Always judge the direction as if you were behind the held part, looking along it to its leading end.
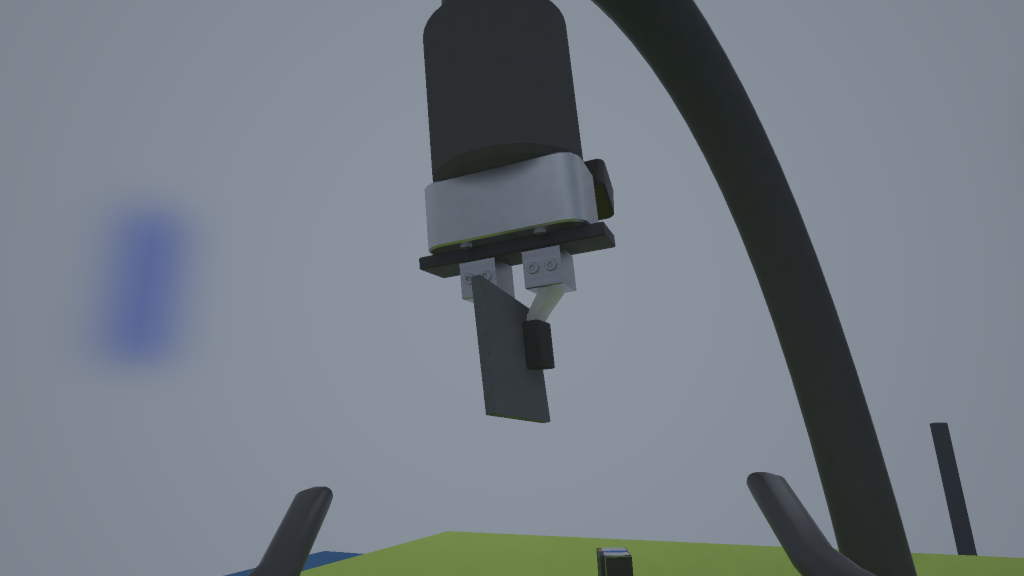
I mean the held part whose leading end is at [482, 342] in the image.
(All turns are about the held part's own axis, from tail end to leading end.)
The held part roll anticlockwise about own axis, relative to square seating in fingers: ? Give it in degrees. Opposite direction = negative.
-4
